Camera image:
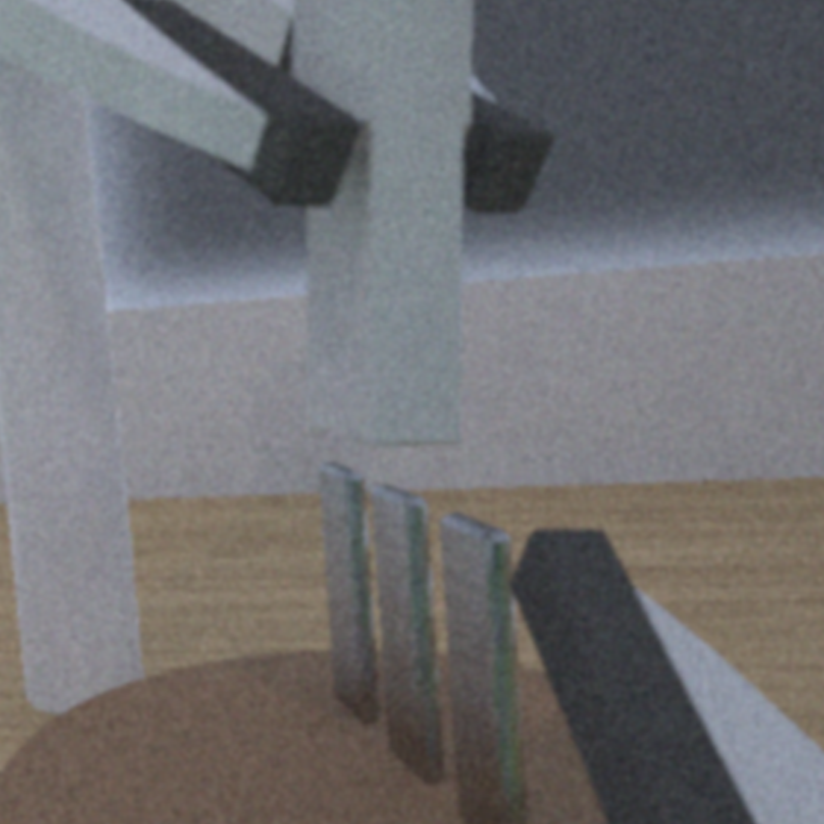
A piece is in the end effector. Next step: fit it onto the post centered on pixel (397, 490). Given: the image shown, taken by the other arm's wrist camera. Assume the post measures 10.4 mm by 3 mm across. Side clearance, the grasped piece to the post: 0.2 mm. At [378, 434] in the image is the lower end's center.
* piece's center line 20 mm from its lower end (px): [379, 193]
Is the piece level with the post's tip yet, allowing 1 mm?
no
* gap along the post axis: 0.0117 m
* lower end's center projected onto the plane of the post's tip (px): [387, 573]
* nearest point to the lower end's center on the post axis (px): [390, 387]
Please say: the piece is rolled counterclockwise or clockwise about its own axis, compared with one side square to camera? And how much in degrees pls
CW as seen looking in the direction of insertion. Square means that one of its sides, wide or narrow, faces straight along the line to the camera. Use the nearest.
22° counterclockwise
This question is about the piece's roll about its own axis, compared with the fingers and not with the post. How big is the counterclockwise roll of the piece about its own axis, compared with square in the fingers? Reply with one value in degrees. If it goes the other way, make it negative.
-18
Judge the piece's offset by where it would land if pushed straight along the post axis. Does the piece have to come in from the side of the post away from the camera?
No
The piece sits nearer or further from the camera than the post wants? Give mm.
Nearer, 34.6 mm.
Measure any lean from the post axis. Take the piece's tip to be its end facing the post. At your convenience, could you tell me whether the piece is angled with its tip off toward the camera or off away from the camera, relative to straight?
Toward
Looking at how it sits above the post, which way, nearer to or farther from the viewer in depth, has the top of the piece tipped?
Away from the viewer
